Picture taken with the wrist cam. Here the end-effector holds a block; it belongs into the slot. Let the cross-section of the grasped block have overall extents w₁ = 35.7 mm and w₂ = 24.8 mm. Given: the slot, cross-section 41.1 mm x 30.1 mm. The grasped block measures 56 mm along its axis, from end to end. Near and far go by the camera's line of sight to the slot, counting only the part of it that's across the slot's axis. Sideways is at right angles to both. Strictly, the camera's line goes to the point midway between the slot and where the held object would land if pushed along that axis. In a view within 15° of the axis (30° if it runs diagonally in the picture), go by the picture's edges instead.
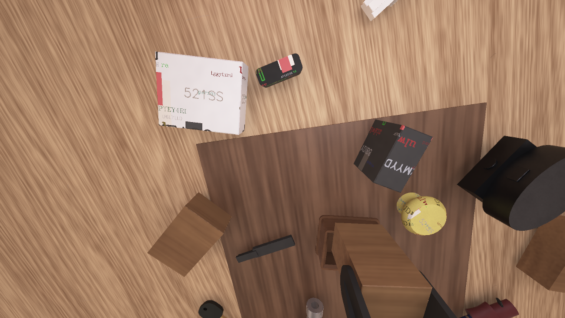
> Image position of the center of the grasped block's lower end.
x=356, y=237

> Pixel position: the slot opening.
x=353, y=252

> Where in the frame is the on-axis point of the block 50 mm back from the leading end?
x=387, y=295

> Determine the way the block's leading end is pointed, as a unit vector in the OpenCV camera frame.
[0.00, -0.27, 0.96]

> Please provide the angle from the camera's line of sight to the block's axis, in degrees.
40.4°

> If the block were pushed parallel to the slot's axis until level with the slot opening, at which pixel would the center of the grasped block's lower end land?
x=355, y=236

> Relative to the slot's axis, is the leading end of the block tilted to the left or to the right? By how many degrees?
left, 1.4°

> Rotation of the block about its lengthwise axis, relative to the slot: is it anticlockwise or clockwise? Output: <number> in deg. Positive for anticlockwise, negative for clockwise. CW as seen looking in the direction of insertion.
0.4

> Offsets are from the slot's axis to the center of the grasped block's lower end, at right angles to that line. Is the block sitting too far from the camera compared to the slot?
No

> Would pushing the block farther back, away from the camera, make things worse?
No
